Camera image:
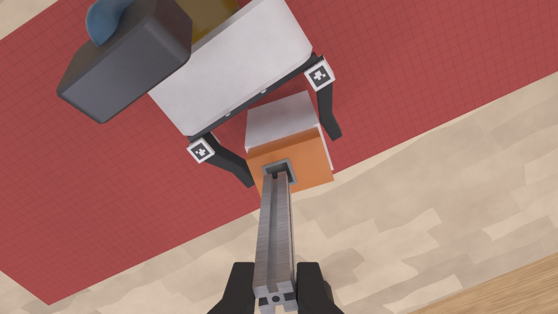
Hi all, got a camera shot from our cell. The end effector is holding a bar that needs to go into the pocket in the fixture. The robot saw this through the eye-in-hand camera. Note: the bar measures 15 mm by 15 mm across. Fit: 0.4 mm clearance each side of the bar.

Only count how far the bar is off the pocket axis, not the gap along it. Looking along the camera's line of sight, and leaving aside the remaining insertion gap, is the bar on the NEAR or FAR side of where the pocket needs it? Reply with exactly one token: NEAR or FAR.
NEAR

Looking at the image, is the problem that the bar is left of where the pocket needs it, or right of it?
It's left of it.

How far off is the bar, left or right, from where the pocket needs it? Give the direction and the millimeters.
1 mm left

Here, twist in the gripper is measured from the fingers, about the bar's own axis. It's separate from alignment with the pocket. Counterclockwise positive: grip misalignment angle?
+13°

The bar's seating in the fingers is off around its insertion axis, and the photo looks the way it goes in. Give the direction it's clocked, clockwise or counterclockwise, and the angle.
counterclockwise, 13°

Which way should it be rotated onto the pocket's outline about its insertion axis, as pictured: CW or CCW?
CCW
